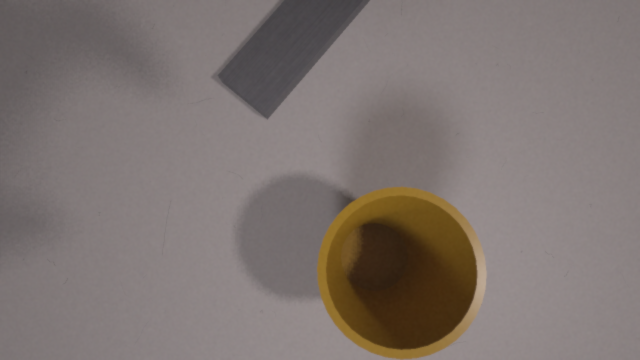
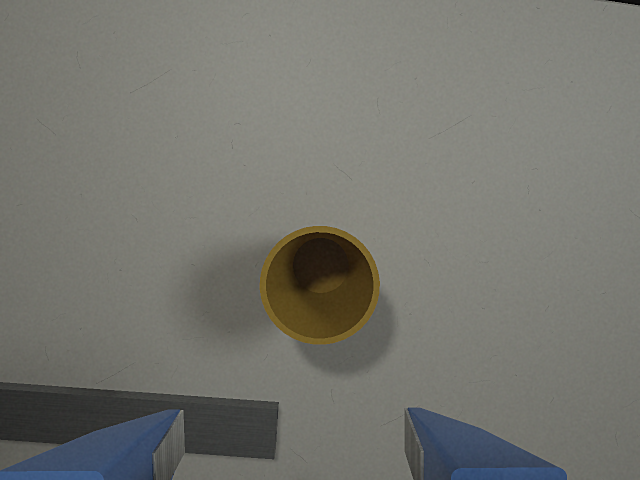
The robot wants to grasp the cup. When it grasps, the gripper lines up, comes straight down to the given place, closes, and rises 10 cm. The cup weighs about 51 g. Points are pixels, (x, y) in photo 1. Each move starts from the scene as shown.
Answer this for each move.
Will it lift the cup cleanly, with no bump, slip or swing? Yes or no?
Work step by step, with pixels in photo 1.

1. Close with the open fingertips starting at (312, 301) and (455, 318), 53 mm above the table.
Way in: clear.
The fingers overlap it by 34 mm from their tips.
Width at the pads: 61 mm
Once gripped, the pads press on it about 10° from head-on.
Weight: about 51 g
Center of mass: (384, 261), 22 mm horizontally from the middle of where it's gripped
The pads can hold that.
Answer: Yes

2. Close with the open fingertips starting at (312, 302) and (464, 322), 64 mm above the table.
Way in: clear.
The fingers overlap it by 22 mm from their tips.
Width at the pads: 61 mm
Once gripped, the pads press on it about 20° from head-on.
Weight: about 51 g
Center of mass: (384, 261), 21 mm horizontally from the middle of where it's gripped
The pads can hold that.
Answer: Yes
